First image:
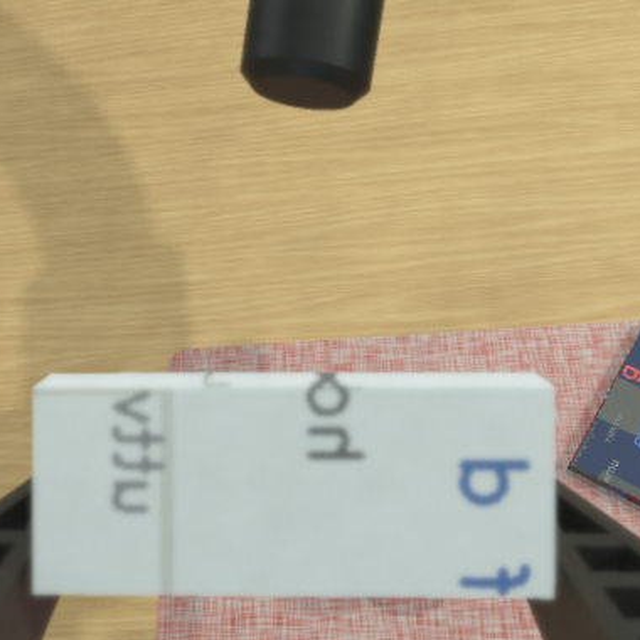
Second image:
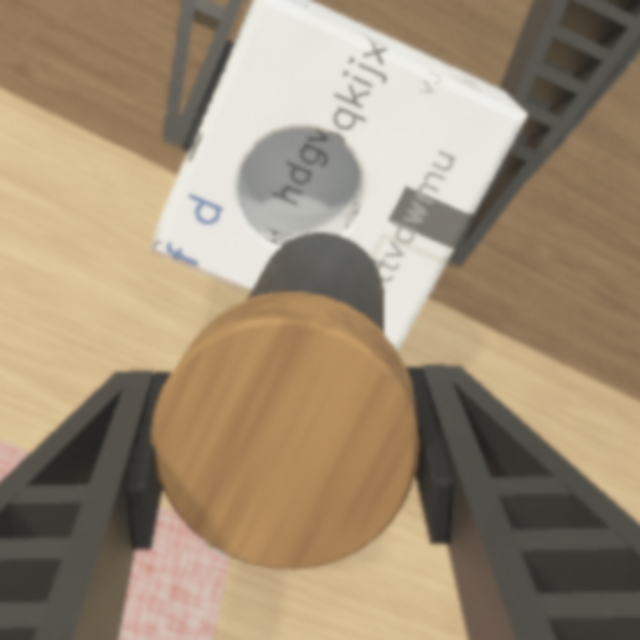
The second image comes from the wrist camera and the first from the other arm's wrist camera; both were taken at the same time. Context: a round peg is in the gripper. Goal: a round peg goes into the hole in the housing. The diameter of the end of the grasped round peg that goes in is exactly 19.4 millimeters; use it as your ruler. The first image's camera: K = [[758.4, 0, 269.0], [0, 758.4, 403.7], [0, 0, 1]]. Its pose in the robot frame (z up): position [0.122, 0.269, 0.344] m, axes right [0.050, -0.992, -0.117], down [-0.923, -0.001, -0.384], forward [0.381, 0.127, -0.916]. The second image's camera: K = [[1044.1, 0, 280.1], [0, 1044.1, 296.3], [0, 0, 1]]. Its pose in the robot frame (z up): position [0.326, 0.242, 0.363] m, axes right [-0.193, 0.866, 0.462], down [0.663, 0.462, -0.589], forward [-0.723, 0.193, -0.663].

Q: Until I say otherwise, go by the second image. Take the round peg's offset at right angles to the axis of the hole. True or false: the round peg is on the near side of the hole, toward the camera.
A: False

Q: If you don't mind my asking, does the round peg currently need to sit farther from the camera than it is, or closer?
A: closer

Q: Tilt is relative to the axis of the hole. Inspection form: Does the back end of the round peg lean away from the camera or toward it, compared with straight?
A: The back end leans 10° toward the camera.

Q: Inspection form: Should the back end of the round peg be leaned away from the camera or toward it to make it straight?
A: The back end should be leaned 10° away from the camera.

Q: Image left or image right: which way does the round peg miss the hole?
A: Image right

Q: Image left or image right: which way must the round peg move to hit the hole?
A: Image left

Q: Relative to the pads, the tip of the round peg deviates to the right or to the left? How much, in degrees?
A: right, 5°
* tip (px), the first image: x=302, y=94
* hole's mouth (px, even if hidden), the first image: x=329, y=380
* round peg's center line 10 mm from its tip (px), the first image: x=313, y=23
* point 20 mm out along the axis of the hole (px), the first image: x=329, y=241
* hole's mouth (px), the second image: x=300, y=190
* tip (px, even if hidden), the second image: x=321, y=291
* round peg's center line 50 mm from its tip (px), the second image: x=296, y=392
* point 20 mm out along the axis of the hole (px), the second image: x=302, y=224
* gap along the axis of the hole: 42 mm
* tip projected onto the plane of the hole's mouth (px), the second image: x=313, y=209
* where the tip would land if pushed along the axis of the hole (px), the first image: x=302, y=380

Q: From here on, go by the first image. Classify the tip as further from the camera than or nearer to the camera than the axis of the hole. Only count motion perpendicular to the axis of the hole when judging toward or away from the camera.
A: further

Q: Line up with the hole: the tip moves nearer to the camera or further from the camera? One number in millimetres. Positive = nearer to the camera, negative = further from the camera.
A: +2
